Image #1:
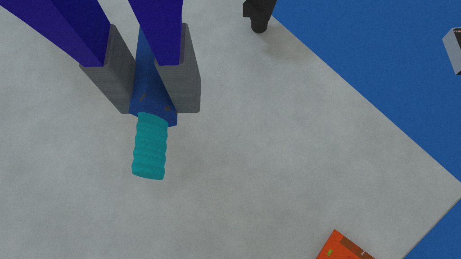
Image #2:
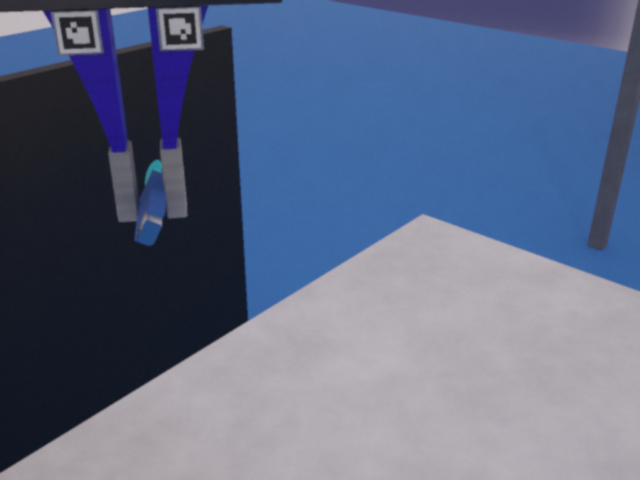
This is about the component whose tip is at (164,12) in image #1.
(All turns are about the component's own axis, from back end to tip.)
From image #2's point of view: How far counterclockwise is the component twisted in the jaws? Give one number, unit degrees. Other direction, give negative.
-27

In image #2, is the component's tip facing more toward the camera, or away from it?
toward
